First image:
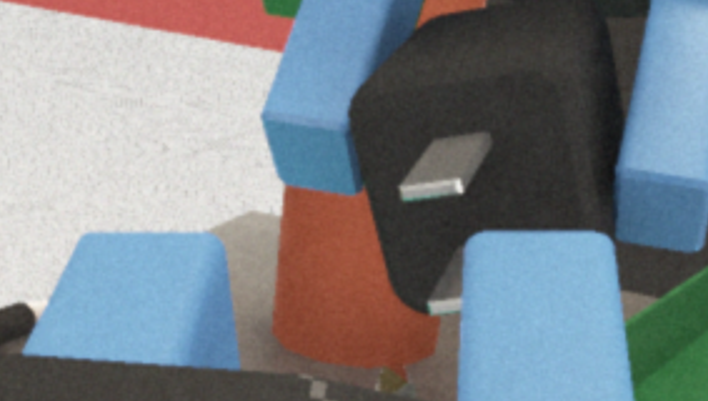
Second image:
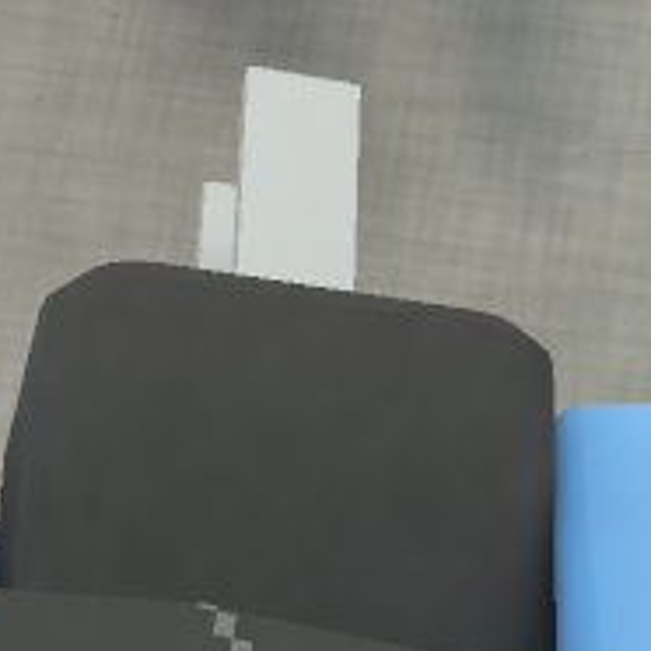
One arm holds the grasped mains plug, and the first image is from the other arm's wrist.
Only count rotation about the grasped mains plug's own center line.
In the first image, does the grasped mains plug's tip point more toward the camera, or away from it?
toward
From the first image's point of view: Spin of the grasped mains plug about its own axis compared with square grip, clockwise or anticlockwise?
anticlockwise
